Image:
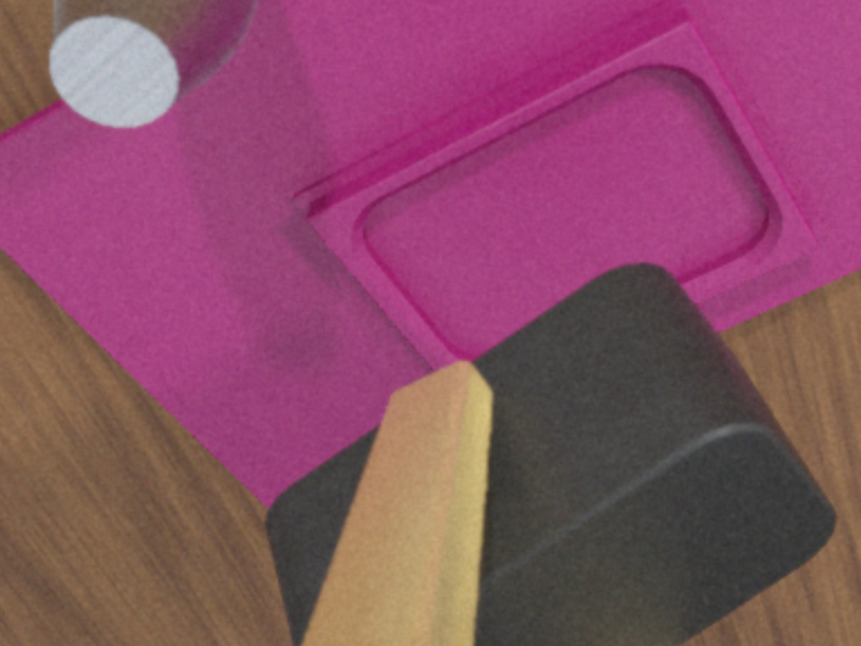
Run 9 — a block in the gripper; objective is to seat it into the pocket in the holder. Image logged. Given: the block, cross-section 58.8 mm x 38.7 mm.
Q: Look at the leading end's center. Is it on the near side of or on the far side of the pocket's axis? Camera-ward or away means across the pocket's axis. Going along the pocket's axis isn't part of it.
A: near side
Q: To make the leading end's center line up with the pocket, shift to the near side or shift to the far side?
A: far side
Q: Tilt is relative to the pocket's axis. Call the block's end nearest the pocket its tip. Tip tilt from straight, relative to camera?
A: 10° toward the camera.
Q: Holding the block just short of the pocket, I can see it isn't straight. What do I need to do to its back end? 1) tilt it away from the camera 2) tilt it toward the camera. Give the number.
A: 2
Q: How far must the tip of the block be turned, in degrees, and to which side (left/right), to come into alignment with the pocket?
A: 19 degrees, right
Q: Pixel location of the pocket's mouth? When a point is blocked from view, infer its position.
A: (567, 235)
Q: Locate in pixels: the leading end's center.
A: (514, 442)
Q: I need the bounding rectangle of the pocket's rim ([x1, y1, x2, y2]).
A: [340, 55, 788, 388]
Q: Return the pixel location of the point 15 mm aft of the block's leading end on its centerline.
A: (557, 541)
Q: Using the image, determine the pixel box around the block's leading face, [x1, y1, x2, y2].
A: [244, 244, 748, 606]
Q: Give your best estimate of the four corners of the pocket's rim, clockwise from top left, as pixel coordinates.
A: (340, 228), (677, 55), (788, 243), (473, 388)
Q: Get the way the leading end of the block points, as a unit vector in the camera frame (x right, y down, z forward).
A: [-0.36, -0.60, 0.72]
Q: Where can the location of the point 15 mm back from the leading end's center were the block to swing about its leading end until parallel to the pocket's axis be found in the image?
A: (516, 536)
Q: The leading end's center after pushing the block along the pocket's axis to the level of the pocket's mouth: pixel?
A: (510, 230)
